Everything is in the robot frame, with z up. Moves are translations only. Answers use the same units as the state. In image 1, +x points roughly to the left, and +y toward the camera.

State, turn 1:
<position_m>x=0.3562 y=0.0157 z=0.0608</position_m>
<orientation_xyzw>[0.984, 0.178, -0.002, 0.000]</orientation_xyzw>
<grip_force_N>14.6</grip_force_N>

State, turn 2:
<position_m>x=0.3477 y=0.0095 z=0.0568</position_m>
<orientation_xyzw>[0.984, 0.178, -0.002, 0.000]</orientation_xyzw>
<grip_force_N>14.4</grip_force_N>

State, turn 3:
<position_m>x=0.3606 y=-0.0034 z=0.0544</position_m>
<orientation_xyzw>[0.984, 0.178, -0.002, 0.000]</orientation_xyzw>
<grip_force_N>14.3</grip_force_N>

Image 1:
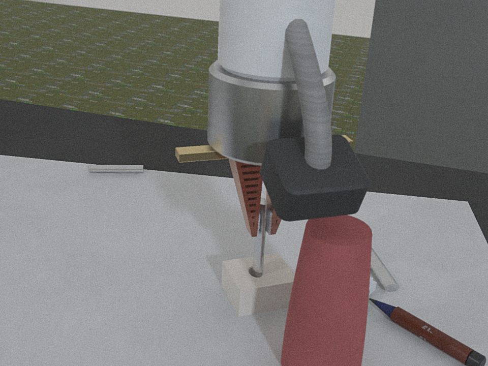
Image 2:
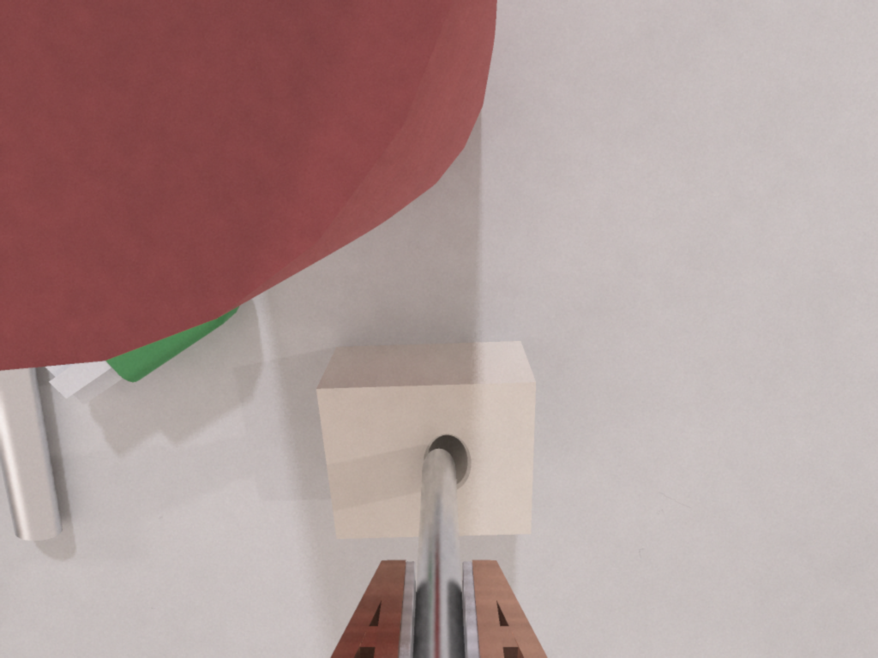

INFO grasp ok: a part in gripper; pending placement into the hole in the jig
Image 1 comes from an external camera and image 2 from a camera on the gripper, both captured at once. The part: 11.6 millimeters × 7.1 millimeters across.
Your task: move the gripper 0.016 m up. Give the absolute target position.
x=0.3606 y=-0.0034 z=0.0704
